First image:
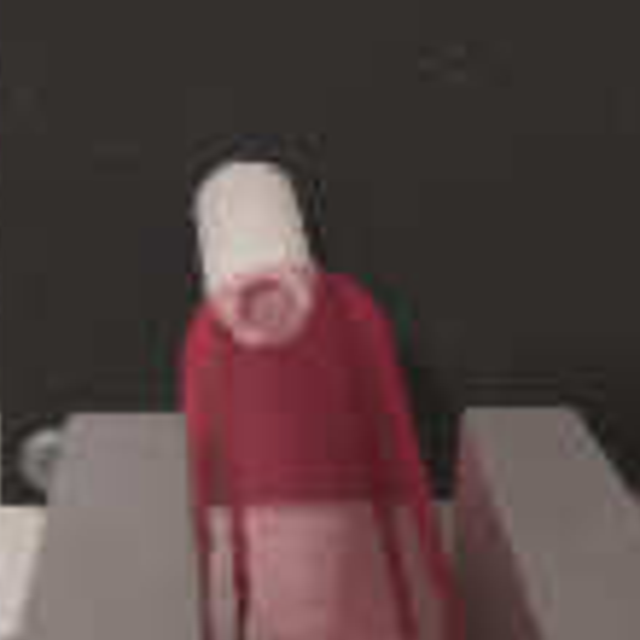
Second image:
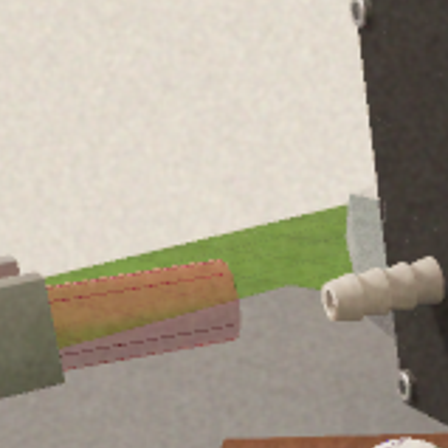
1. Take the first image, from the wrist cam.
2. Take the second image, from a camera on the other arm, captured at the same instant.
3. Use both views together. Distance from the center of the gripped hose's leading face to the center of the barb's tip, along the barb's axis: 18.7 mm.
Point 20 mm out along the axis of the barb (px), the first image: (287, 422)
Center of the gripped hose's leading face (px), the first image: (287, 359)

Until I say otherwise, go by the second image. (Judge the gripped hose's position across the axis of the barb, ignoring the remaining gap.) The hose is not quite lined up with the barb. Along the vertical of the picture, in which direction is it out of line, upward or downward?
Upward

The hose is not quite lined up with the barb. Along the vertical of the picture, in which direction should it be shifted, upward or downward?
Downward
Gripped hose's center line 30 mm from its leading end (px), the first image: (317, 573)
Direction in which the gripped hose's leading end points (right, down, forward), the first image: [0.03, -0.24, 0.97]
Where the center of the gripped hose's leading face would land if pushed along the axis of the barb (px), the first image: (266, 255)
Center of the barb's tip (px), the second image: (329, 302)

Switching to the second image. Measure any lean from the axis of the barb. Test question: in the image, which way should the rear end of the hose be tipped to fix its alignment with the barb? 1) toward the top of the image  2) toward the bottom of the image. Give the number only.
2

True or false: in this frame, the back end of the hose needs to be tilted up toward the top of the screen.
False
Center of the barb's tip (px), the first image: (265, 306)

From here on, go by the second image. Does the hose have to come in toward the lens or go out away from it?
out

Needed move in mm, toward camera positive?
-0.9 mm
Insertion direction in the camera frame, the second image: [0.88, -0.24, 0.40]
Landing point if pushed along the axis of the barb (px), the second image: (326, 279)
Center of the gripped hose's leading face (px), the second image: (228, 299)
